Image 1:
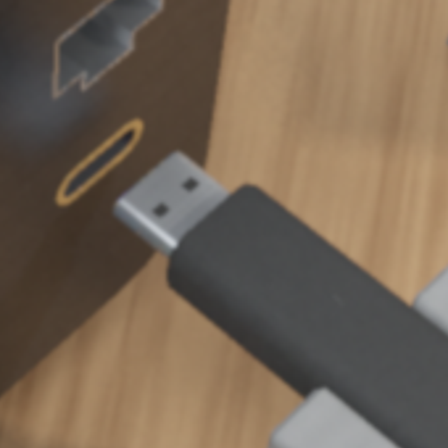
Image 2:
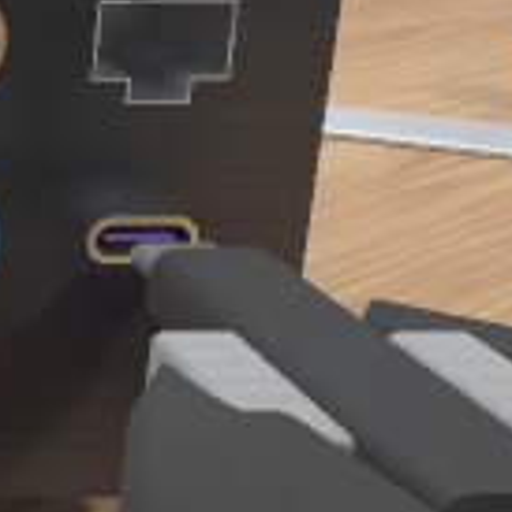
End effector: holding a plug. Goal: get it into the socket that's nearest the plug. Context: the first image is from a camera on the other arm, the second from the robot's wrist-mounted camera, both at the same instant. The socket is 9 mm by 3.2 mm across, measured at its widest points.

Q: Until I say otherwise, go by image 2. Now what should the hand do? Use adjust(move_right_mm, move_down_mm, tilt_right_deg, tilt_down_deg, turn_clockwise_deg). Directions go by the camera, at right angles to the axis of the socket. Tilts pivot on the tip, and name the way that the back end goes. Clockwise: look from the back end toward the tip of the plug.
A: adjust(-1.2, 0.1, 0, 0, -1)
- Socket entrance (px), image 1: [99, 162]
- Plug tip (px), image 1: [145, 182]
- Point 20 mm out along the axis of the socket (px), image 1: [279, 307]
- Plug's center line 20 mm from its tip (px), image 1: [328, 329]
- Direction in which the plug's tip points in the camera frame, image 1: [-0.68, -0.58, 0.44]
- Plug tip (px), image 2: [173, 254]
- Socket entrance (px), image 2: [142, 240]
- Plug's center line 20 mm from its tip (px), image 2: [282, 345]
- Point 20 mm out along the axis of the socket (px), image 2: [241, 325]
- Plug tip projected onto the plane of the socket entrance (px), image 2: [155, 239]
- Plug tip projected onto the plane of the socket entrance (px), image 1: [109, 153]
